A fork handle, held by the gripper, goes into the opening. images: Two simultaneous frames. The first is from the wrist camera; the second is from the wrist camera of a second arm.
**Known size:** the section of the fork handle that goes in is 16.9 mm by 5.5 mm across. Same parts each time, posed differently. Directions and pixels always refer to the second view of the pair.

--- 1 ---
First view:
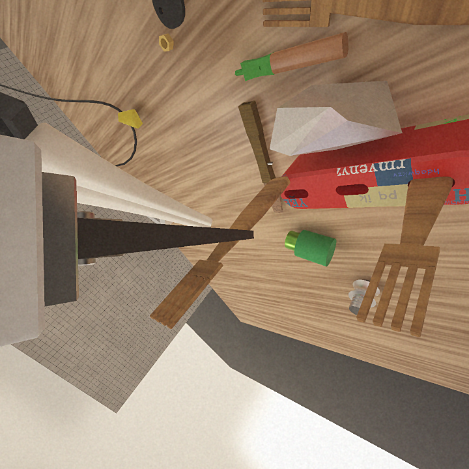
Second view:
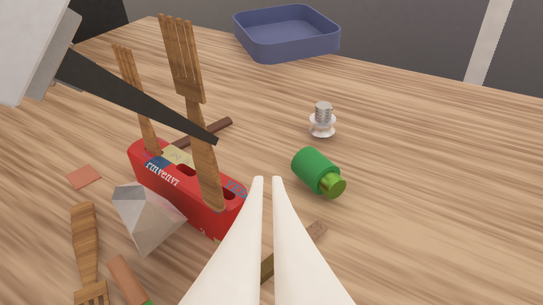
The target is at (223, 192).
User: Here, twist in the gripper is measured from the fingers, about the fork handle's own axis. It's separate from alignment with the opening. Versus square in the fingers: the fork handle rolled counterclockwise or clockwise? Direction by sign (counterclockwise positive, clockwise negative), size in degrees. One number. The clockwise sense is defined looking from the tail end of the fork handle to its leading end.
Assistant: 2
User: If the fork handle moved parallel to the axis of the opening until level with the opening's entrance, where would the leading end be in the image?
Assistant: (215, 208)

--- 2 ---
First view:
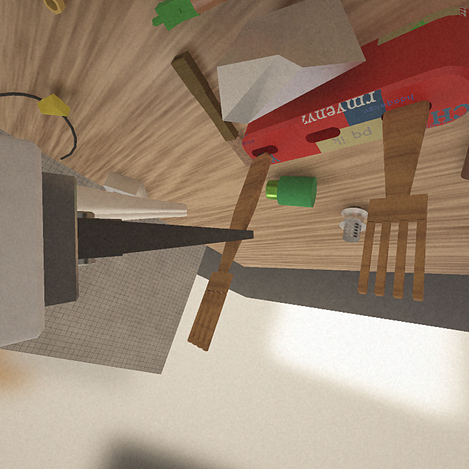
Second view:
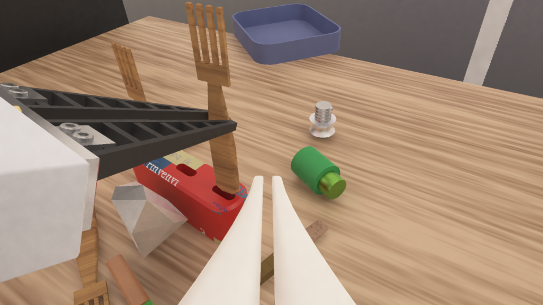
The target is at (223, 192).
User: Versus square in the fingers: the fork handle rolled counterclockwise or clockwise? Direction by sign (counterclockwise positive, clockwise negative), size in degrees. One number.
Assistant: 13
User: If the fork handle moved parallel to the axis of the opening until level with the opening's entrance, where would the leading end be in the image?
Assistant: (228, 191)

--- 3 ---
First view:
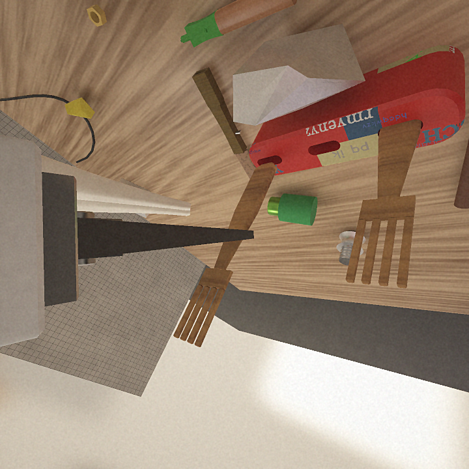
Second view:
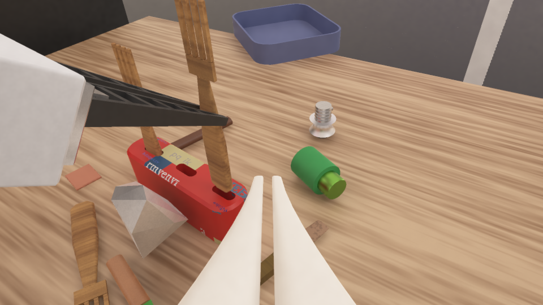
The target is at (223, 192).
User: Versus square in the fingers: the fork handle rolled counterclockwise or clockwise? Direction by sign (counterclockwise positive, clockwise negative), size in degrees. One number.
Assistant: 0
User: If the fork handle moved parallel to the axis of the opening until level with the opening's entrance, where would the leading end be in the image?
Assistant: (223, 192)

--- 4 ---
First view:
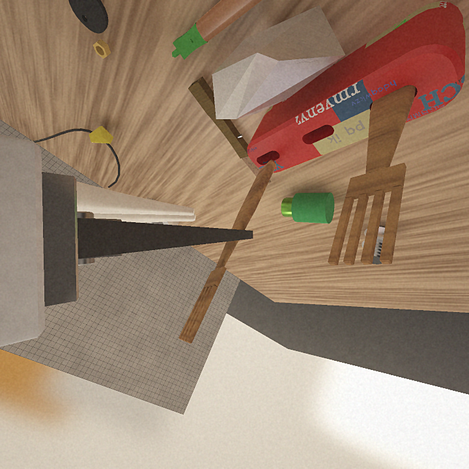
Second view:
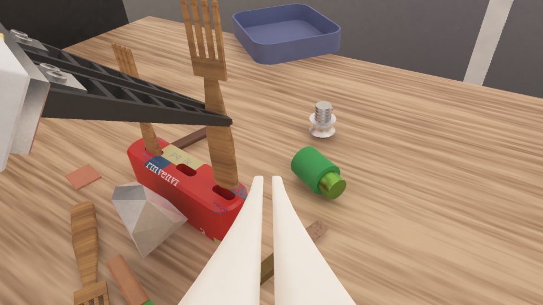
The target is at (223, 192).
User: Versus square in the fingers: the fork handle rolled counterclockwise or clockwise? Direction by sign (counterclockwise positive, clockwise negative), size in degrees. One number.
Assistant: 27
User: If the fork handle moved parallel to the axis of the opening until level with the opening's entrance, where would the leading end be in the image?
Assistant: (227, 189)

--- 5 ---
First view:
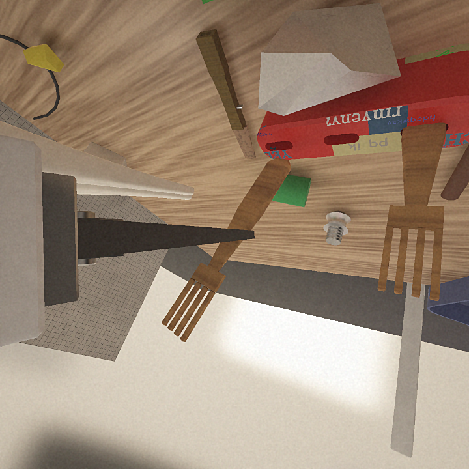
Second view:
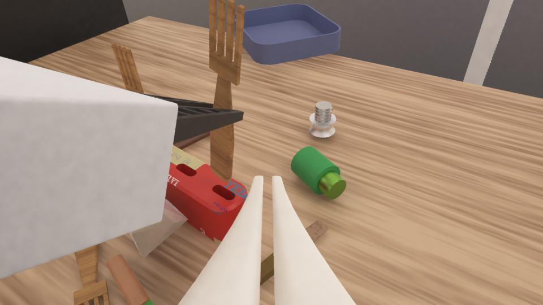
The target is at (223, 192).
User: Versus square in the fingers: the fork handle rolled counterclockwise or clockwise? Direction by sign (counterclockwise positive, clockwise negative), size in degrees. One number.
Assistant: -12
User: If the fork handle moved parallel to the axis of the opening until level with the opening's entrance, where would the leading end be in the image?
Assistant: (222, 187)
